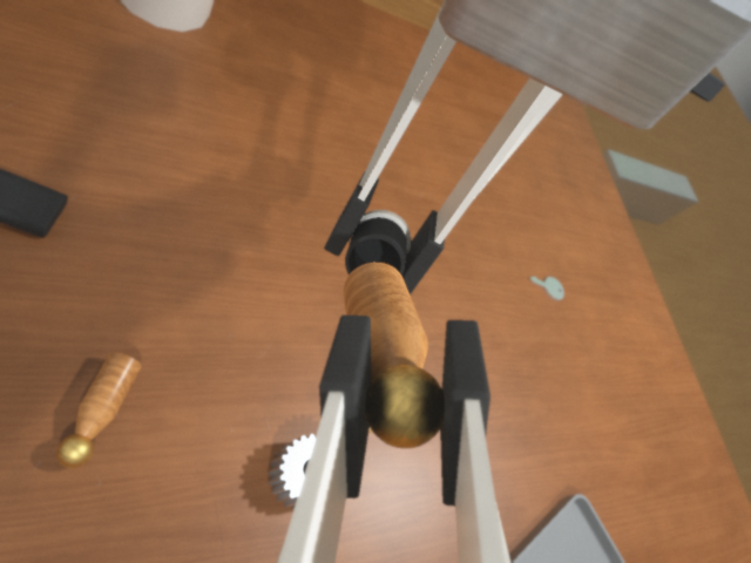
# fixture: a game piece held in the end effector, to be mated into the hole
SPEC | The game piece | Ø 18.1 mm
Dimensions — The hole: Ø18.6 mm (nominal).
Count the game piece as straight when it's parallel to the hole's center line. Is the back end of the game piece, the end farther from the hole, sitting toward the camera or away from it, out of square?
Toward the camera

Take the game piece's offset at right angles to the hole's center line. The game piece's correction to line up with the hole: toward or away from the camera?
Away

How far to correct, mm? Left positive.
1.7 mm

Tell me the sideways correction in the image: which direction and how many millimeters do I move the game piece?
Left, 1.7 mm

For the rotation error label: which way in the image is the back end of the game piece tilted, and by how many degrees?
Right, 12°

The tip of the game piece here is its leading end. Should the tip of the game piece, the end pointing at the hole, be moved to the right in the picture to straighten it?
Yes

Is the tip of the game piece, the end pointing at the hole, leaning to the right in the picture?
No
